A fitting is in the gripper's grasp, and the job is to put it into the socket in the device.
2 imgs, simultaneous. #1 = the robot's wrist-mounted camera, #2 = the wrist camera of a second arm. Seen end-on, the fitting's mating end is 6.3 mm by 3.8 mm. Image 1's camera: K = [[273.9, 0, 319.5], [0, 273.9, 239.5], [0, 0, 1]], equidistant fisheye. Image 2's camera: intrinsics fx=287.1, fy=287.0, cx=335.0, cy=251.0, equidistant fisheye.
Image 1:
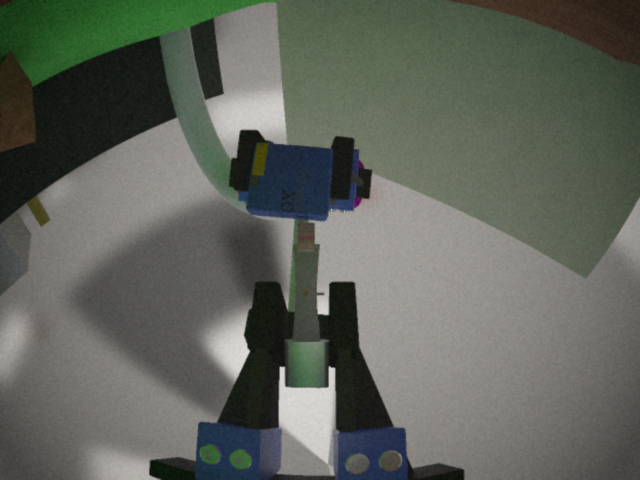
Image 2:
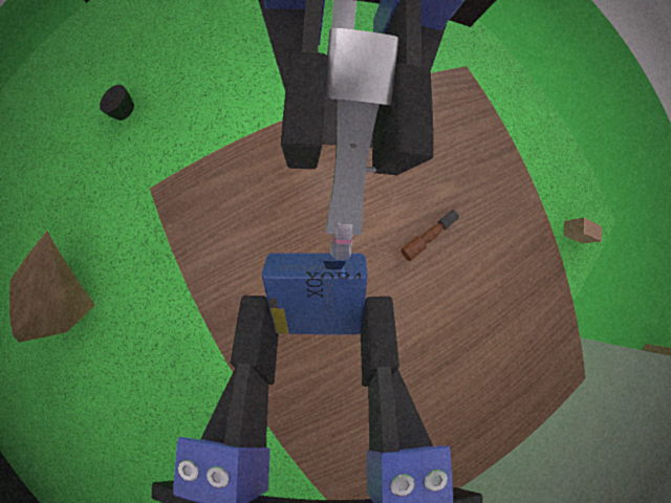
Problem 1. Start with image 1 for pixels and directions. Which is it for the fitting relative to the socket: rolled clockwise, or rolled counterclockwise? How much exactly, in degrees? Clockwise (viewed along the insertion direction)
4.2° counterclockwise
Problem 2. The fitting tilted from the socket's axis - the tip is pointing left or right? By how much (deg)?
4.6° left
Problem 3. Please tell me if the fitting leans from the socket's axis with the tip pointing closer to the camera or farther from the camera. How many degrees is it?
7.1° farther
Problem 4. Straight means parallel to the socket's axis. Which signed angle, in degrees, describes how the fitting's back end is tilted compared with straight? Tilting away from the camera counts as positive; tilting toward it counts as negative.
-7.1°
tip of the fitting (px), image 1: [306, 224]
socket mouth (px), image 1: [302, 217]
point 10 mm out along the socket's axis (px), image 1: [299, 242]
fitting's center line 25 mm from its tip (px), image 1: [306, 290]
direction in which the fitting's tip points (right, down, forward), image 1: [-0.01, -0.97, 0.23]
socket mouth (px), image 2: [334, 264]
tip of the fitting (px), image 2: [340, 256]
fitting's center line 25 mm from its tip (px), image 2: [349, 173]
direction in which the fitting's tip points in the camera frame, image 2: [-0.08, 0.86, 0.50]
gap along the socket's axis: 2.6 mm
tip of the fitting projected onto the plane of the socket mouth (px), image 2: [340, 263]
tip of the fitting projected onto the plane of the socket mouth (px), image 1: [307, 217]
